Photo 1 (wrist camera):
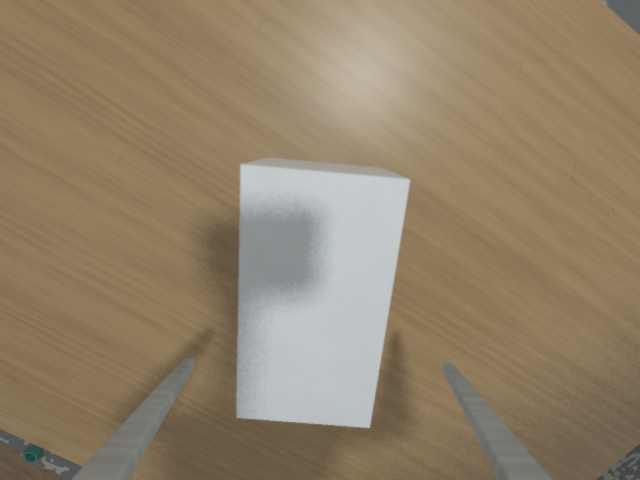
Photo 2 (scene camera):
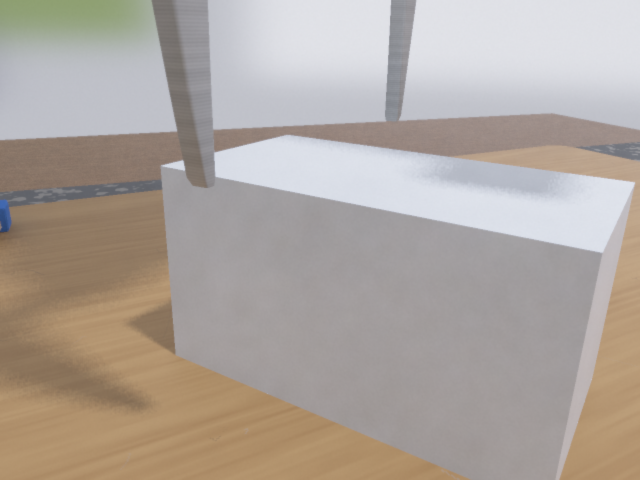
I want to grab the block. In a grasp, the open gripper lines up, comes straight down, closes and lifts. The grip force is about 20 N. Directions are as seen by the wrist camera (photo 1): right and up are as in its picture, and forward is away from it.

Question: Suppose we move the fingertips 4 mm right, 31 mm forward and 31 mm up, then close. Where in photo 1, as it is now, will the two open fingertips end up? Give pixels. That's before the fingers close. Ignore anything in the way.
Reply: (226, 275) and (427, 279)

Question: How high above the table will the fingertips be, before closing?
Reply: 27 mm

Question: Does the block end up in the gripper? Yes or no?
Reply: Yes
